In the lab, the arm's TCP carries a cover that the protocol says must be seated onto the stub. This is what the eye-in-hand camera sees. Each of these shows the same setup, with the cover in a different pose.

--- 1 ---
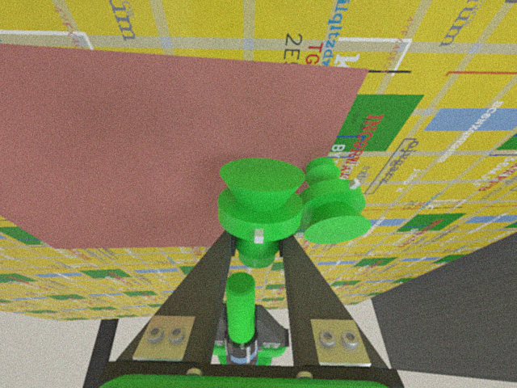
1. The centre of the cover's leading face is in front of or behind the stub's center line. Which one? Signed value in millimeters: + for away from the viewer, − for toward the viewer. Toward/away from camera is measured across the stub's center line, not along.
3.8
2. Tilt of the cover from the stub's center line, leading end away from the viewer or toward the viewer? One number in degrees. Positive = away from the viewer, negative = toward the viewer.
-2
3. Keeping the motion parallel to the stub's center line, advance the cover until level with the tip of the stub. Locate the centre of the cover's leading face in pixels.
(256, 277)
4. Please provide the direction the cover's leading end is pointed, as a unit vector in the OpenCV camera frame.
[-0.06, 0.88, 0.47]

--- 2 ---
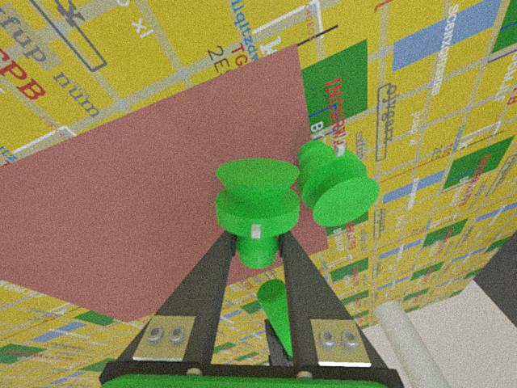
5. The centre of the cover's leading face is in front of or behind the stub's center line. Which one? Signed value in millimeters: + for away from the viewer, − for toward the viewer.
5.8
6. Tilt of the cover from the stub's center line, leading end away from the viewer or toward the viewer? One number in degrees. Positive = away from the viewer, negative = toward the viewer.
10
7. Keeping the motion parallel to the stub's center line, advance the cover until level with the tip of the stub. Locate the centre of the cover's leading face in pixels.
(271, 282)
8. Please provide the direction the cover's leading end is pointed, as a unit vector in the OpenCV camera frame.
[0.00, 0.91, 0.41]

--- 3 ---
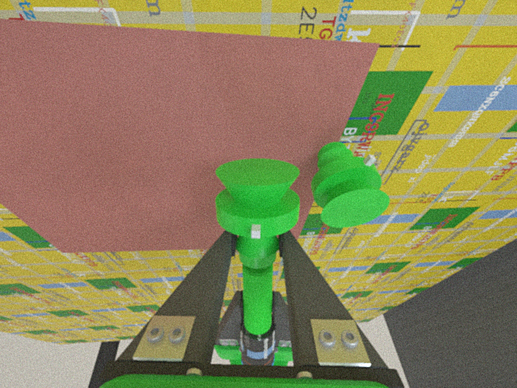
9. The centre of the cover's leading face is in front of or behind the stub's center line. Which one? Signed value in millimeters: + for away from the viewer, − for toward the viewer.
0.0
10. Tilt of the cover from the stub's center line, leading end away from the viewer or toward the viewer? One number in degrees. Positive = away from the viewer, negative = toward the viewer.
0
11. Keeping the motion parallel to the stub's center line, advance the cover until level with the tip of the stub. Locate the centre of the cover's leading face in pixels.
(257, 263)
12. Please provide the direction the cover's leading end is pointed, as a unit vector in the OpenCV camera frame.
[0.00, 0.91, 0.41]

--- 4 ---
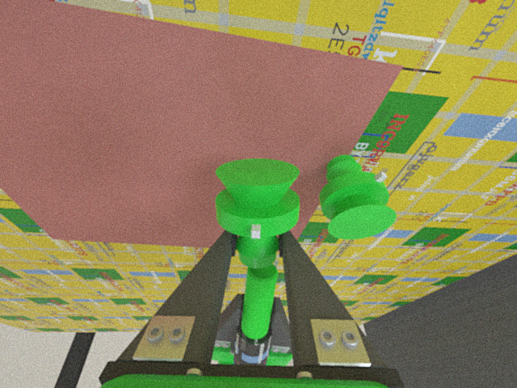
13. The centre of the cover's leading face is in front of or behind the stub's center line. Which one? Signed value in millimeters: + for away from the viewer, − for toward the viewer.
0.4
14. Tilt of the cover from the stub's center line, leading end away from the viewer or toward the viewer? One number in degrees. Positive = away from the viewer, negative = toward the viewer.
1
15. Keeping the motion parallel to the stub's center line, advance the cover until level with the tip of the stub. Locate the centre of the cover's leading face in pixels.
(256, 267)
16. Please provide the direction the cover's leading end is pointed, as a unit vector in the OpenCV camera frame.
[0.00, 0.91, 0.41]

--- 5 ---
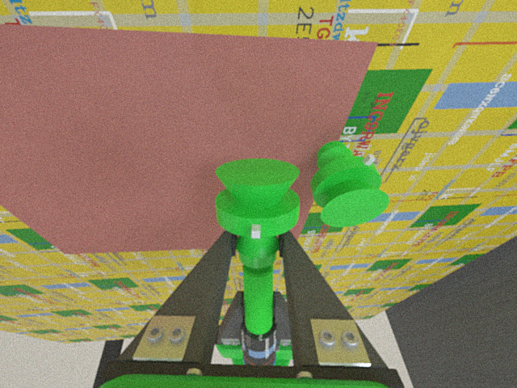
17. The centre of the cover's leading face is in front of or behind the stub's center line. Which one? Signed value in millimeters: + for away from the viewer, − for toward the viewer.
-0.1
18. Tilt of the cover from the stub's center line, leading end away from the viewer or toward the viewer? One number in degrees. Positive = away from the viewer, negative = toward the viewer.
-1
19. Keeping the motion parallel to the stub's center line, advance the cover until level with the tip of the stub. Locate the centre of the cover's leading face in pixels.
(257, 264)
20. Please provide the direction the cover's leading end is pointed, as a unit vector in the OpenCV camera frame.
[0.00, 0.91, 0.41]
